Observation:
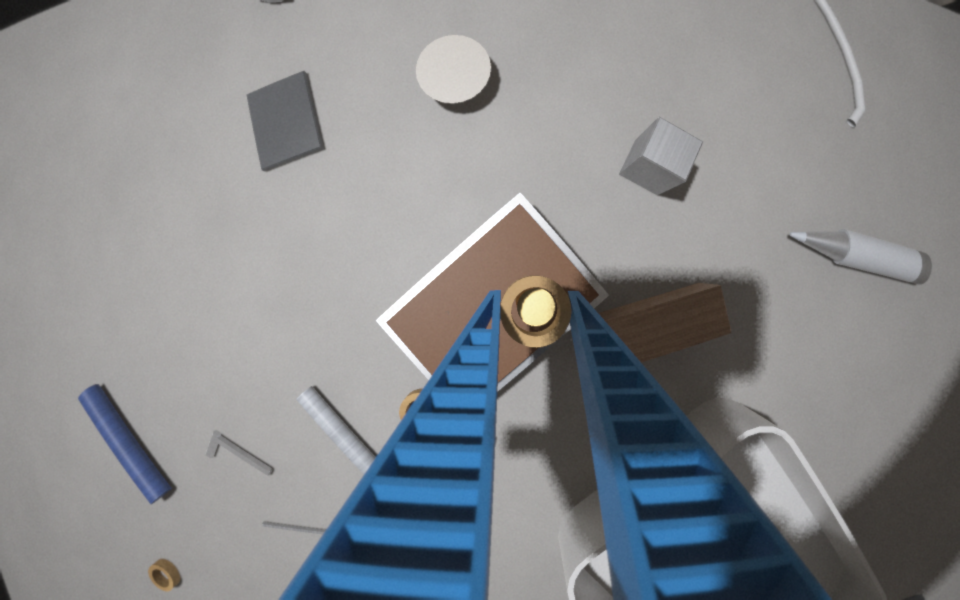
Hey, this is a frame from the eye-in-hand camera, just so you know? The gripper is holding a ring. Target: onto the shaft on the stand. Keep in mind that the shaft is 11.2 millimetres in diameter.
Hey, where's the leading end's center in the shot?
[534, 309]
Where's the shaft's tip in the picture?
[535, 307]
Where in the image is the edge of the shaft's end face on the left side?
[517, 306]
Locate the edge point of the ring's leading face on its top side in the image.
[534, 275]
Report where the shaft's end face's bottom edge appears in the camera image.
[535, 325]
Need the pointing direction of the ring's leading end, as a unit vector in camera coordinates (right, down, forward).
[0.05, -0.06, 1.00]
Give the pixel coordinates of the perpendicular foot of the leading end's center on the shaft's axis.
[536, 307]
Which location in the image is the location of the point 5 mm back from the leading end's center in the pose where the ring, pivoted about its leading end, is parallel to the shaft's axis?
[535, 310]
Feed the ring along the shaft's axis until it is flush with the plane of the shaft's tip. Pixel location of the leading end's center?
[533, 308]
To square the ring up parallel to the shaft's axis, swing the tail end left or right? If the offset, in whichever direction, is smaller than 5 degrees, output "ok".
ok
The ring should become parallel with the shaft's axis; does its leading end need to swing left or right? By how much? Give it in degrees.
0.0 degrees
